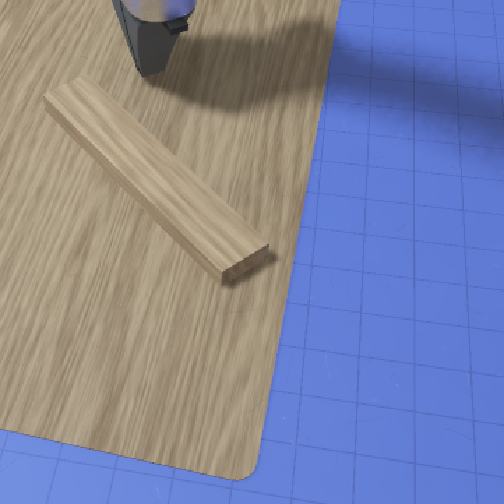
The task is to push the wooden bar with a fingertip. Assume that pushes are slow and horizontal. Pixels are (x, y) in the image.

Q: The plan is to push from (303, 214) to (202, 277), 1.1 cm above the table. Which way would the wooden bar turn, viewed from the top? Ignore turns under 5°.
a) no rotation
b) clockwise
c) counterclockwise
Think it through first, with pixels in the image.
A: In the image, it goes mostly left.
The center of mass is at (147, 170).
The push's line passes below the center of mass.
Pushing left, below the center of mass, turns it clockwise.
Answer: b
